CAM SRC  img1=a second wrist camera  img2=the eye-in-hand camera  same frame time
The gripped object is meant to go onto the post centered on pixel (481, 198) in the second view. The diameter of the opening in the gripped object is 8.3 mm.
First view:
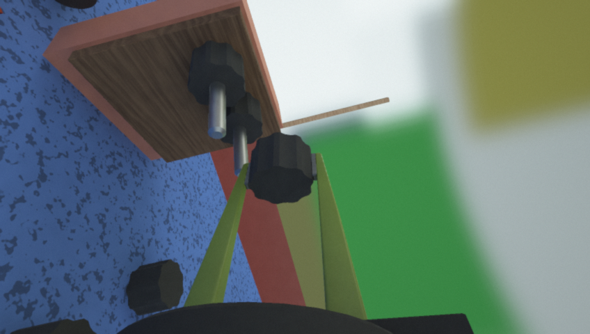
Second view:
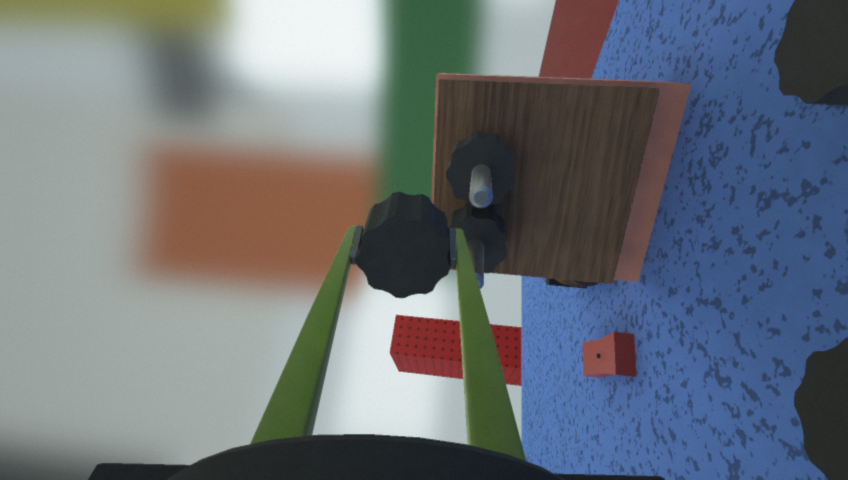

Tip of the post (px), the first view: (241, 175)
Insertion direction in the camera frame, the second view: [0.13, -0.38, 0.92]
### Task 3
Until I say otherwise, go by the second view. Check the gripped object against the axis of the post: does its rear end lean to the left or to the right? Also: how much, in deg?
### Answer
Right, 8°
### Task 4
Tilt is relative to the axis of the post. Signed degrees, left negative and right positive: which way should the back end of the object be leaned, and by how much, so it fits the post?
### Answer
-8°
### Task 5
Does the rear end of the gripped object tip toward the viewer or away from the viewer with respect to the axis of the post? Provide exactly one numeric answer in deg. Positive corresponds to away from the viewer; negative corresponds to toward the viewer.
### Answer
3
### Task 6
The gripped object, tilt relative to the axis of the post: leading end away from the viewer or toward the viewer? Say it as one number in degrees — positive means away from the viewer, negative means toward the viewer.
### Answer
-3
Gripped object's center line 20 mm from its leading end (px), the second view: (403, 259)
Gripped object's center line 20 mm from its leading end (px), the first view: (281, 185)
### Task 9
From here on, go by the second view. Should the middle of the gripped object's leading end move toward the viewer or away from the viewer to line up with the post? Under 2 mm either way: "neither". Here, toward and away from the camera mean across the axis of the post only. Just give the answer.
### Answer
Toward
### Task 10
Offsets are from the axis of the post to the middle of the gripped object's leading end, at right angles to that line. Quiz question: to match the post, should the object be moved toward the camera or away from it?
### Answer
Toward it
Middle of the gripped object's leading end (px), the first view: (281, 153)
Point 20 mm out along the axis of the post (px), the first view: (243, 207)
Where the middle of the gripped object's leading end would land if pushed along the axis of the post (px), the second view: (408, 227)
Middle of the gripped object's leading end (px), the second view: (406, 229)
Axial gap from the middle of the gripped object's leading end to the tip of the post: 2.2 mm
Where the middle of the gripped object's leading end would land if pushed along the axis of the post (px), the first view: (280, 149)
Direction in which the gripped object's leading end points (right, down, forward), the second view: [0.01, -0.46, 0.89]
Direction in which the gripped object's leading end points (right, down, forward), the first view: [-0.02, -0.76, 0.65]
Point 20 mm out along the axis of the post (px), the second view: (480, 218)
